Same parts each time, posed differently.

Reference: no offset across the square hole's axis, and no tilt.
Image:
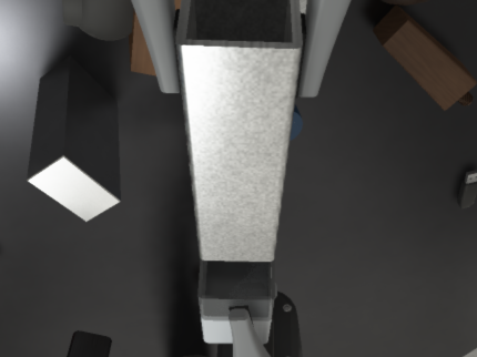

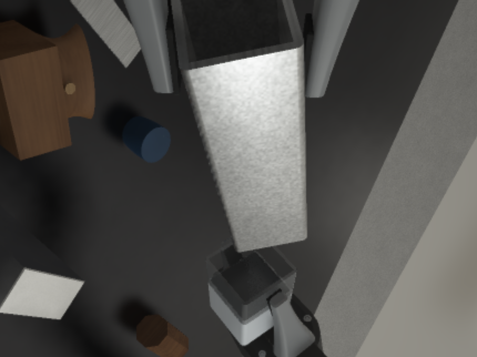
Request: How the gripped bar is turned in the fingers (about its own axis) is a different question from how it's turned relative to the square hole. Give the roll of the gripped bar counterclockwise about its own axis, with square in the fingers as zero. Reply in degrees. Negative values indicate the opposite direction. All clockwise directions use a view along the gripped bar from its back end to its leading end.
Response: 9
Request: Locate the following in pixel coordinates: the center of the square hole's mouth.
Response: (251, 264)
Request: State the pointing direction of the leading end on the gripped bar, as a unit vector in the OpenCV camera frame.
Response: [0.11, 0.43, 0.90]

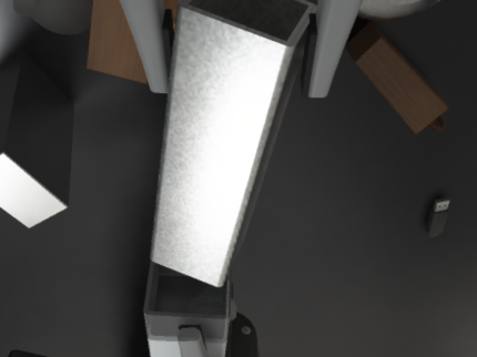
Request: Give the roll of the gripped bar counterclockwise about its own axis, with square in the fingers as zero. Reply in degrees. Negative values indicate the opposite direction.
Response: -17
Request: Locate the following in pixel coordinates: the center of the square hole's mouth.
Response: (190, 280)
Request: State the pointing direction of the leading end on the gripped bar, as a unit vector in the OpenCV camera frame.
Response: [-0.22, 0.63, 0.75]
